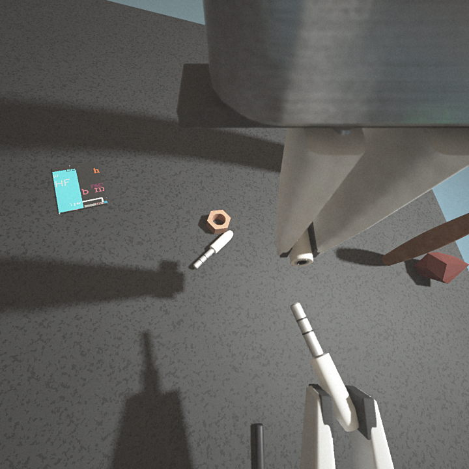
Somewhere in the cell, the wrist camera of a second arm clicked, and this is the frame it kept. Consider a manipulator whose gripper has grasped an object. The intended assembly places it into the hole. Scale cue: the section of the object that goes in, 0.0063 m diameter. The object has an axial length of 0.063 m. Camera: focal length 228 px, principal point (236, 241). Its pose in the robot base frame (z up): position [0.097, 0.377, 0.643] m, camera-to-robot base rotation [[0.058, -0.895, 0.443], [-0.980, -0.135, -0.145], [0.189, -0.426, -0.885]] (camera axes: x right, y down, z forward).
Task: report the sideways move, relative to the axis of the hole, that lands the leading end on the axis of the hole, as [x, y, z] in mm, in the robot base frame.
[0.5, -9.5, -0.8]

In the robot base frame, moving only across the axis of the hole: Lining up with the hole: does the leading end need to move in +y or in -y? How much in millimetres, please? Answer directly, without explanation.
-y, 9.5 mm

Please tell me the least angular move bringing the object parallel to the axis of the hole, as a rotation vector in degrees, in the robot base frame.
[-1, -2, -19]

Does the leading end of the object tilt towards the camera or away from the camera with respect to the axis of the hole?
Towards

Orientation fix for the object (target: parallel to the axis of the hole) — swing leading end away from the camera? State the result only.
Yes

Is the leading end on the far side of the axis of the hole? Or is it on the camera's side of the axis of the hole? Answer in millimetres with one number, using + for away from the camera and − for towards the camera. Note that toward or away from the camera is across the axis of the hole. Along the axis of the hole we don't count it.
-5.0

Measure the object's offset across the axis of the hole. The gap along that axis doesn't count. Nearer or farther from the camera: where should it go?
farther

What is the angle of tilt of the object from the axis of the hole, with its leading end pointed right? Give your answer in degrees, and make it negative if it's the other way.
-18

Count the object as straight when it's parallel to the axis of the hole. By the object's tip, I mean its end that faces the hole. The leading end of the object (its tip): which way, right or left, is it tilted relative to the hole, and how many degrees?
Left, 18°

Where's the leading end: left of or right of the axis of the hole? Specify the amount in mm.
Left, 8.2 mm

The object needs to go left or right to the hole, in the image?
Right
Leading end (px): (294, 303)
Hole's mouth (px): (301, 262)
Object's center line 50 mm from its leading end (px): (338, 398)
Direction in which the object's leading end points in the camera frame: [-0.34, -0.84, 0.42]
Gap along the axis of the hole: 27.8 mm
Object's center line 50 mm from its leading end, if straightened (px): (307, 405)
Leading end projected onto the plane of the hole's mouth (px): (288, 261)
